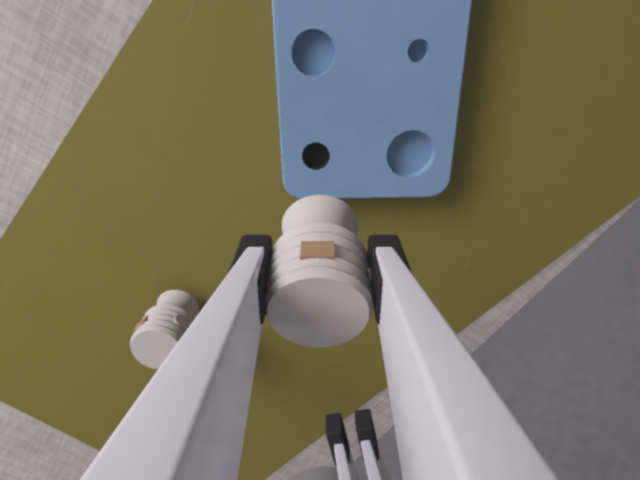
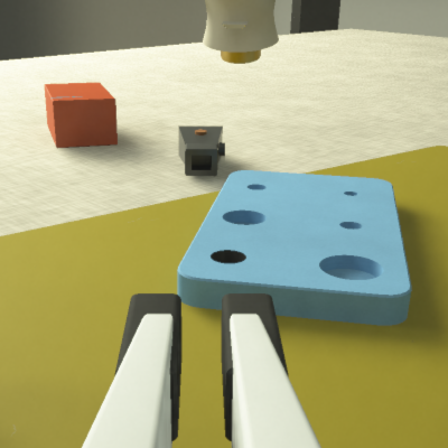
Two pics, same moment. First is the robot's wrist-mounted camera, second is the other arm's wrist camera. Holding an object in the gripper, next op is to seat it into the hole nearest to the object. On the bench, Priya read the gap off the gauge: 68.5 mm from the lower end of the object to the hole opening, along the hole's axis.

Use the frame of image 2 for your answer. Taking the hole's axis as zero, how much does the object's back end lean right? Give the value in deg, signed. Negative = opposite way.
-3

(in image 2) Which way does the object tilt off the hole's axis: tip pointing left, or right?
Right

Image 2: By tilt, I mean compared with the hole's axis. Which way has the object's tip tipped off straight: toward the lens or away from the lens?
Away from the lens, by 11°.

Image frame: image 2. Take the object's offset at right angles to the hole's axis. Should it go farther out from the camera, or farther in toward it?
Farther out from the camera, 1.0 mm.
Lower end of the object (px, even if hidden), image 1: (320, 217)
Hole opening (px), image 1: (315, 156)
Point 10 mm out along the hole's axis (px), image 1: (315, 162)
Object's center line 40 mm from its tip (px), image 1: (318, 312)
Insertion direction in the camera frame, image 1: [0.00, -0.45, 0.89]
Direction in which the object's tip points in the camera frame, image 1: [0.01, -0.62, 0.79]
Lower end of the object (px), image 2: (240, 57)
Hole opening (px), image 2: (228, 256)
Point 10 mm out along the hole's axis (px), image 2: (229, 230)
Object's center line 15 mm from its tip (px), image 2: (240, 7)
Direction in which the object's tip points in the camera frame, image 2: [0.04, 0.79, 0.61]
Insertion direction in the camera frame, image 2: [-0.01, 0.90, 0.44]
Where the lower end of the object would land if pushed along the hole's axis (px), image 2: (233, 257)
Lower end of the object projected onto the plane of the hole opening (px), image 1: (320, 157)

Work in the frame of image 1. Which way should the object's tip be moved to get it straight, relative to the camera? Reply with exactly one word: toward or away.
away

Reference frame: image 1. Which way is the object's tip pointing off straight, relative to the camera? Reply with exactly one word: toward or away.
toward
